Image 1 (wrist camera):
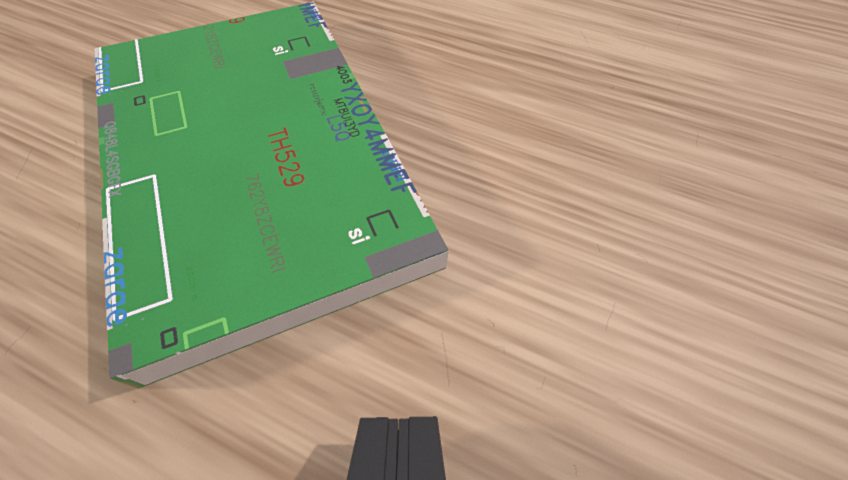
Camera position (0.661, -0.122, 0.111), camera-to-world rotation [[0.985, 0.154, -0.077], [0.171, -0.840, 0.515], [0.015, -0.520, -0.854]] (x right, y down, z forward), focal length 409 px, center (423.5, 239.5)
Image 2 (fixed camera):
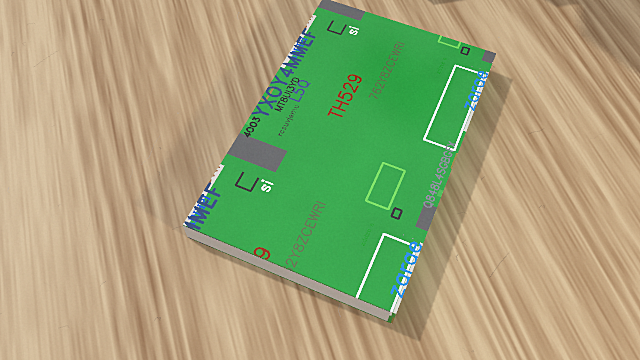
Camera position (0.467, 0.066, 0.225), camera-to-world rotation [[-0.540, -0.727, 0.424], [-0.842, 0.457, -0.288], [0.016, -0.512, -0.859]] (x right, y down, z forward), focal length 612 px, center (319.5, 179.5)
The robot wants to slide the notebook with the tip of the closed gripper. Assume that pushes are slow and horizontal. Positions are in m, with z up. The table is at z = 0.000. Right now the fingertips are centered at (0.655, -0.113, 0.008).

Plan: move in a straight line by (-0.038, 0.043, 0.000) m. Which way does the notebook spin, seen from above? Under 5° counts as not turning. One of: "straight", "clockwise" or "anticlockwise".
straight
